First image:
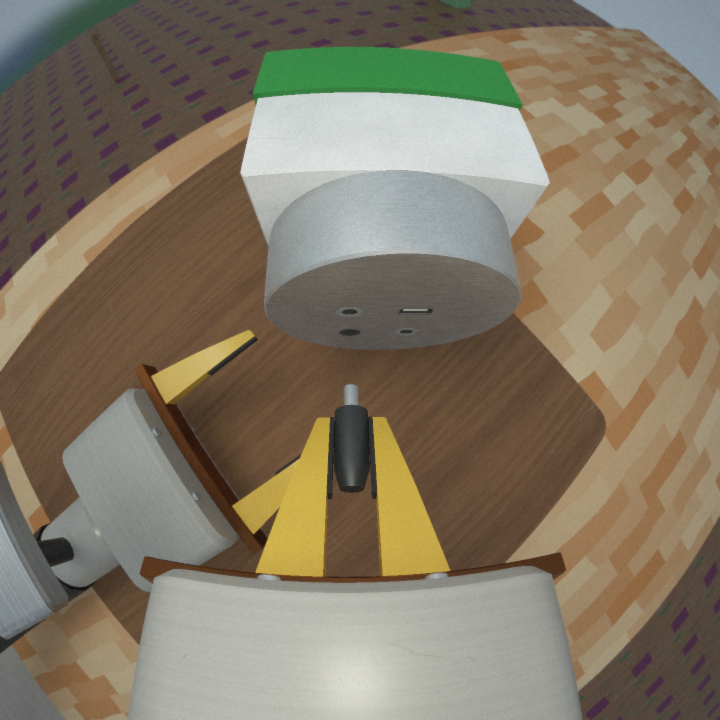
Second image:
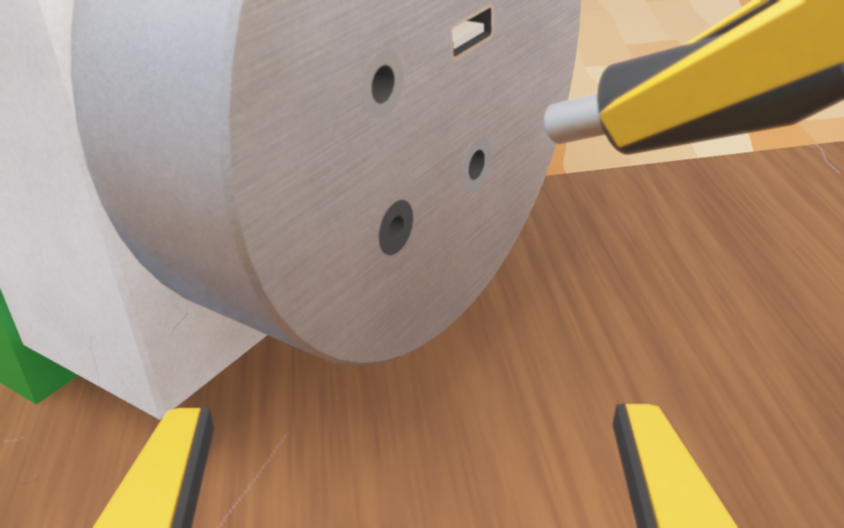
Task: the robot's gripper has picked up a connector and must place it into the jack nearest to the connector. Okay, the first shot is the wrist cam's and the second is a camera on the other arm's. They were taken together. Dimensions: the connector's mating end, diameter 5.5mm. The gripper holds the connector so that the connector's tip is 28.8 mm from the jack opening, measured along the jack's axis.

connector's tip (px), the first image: (351, 386)
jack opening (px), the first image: (349, 311)
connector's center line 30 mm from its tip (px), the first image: (351, 464)
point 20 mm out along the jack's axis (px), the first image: (350, 362)
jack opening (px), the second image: (383, 84)
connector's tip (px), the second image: (551, 125)
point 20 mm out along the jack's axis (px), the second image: (495, 109)
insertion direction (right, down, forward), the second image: [-0.82, -0.28, 0.50]
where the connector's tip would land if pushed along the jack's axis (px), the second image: (383, 88)
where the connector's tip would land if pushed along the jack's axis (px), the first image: (349, 312)
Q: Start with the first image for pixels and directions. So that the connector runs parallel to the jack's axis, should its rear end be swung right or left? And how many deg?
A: right, 1°
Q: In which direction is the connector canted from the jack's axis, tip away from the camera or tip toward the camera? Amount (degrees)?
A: away, 24°
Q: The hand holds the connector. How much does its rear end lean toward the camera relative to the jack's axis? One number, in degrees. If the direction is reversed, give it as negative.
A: 24
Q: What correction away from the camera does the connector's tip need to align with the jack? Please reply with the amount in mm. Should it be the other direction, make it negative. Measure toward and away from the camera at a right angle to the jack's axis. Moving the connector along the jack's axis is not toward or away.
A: -0.6
